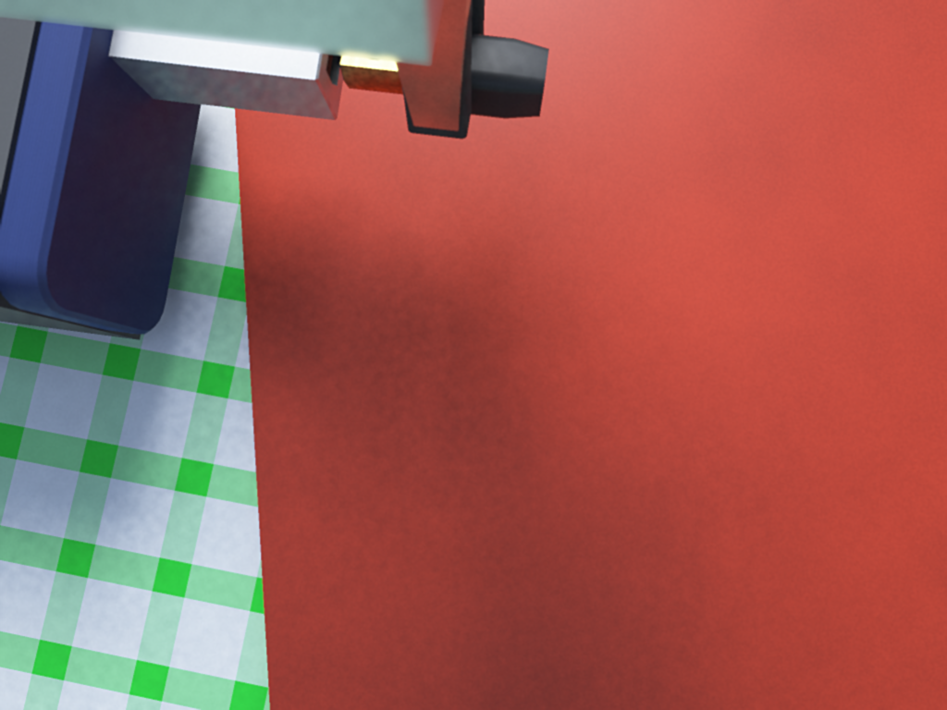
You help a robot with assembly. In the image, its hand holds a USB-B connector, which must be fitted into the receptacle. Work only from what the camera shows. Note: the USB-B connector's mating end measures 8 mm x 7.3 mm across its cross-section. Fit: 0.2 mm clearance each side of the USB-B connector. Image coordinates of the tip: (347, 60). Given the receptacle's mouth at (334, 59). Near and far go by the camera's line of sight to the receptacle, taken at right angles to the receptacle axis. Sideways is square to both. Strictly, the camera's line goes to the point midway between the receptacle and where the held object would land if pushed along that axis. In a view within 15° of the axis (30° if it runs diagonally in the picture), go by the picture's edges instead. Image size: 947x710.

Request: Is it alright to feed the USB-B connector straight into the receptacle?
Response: No. Turn the USB-B connector 12.9° anticlockwise, as seen from its tail end. Then push it straight in.
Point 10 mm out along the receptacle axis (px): (391, 65)
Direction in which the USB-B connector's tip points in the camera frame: [-0.99, -0.13, 0.04]
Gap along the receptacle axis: 2 mm
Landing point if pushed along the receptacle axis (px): (335, 59)
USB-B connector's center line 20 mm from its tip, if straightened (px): (460, 73)
